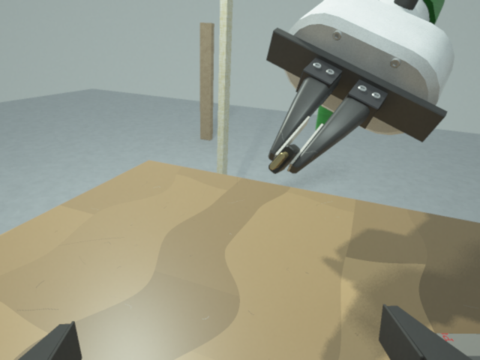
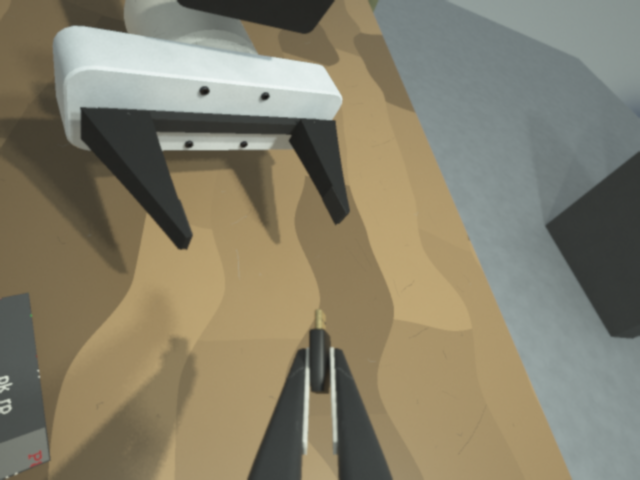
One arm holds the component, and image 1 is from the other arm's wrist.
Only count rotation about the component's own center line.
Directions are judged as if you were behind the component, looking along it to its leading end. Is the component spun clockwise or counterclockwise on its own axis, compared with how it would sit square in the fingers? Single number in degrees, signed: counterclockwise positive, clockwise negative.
12
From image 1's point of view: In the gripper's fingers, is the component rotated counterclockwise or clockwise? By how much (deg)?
Clockwise, 12°
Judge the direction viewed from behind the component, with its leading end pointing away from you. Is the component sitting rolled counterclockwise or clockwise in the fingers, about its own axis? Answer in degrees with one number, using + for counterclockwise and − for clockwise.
12
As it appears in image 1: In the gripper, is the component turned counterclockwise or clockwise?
Clockwise
